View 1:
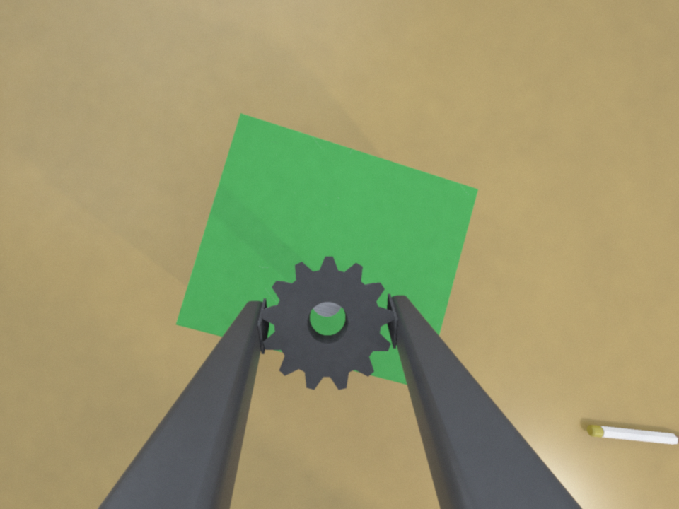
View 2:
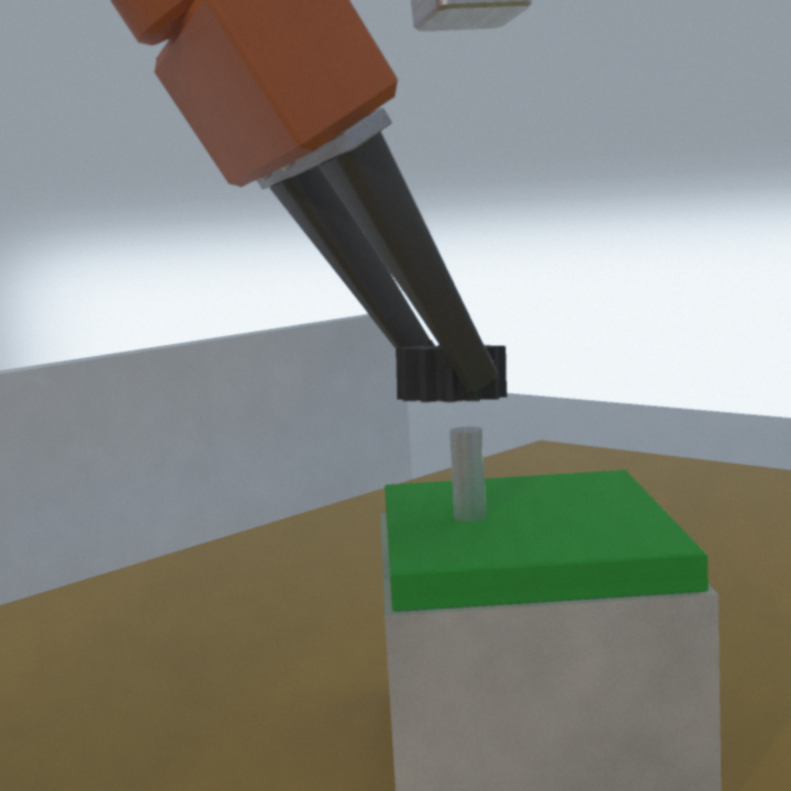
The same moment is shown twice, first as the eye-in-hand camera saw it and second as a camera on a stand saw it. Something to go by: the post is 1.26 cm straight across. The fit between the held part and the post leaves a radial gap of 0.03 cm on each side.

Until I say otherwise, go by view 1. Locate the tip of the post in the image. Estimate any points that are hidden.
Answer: [327, 301]
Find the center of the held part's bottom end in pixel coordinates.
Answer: [327, 317]
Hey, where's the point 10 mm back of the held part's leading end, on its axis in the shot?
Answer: [327, 319]
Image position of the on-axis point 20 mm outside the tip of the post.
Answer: [331, 306]
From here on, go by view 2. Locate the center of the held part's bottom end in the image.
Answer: [452, 397]
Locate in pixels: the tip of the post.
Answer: [465, 429]
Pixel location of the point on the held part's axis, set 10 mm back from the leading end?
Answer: [451, 372]
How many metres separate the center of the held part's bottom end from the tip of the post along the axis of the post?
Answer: 0.0129 m
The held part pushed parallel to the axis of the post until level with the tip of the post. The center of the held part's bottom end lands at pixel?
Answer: [453, 430]
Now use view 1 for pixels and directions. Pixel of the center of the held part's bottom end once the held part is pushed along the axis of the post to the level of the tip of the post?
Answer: [325, 312]
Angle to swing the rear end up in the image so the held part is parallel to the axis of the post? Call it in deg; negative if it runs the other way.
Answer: -3
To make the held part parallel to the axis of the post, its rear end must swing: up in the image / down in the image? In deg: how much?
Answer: down, 3 degrees
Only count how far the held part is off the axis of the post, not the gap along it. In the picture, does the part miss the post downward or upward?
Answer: It misses downward in the picture.
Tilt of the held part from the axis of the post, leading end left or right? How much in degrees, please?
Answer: right, 4 degrees
